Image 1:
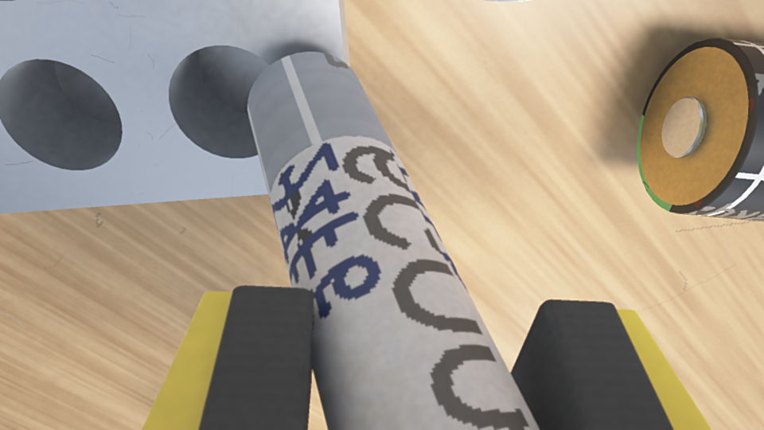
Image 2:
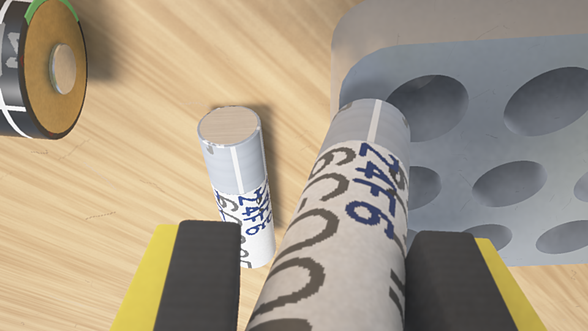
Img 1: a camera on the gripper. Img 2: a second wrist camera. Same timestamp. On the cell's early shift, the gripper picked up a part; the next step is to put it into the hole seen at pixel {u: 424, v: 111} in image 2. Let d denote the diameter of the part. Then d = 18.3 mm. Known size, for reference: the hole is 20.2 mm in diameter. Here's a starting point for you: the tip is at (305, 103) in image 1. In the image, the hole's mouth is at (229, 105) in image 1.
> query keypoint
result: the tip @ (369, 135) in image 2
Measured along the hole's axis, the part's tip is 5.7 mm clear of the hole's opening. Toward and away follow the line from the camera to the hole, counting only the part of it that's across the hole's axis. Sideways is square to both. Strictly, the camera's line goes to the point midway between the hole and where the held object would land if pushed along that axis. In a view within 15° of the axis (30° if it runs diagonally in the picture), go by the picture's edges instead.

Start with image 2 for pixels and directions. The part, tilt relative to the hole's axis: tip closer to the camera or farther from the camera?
farther

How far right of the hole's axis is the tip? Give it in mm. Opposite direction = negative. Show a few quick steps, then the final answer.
Tip at (369, 135), hole at (424, 111)
Gap along the axis ≈ 5.7 mm
Pushed straight in, it lands at (365, 119)
Its miss has a component of 58.4 px left
Scale that way ≈ 4.37 px/mm
Offset = 58.4 / 4.37 = 13.4 mm
Answer: -13.4

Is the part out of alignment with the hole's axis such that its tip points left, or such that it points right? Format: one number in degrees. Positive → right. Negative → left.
+9
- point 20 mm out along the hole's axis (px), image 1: (201, 159)
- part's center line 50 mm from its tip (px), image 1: (416, 395)
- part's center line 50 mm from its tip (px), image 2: (330, 308)
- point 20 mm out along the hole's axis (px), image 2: (447, 173)
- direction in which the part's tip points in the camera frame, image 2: [0.26, -0.51, 0.82]
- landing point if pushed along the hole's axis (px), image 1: (308, 90)

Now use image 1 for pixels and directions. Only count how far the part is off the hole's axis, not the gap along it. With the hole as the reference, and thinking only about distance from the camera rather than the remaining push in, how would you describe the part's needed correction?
Further from the camera
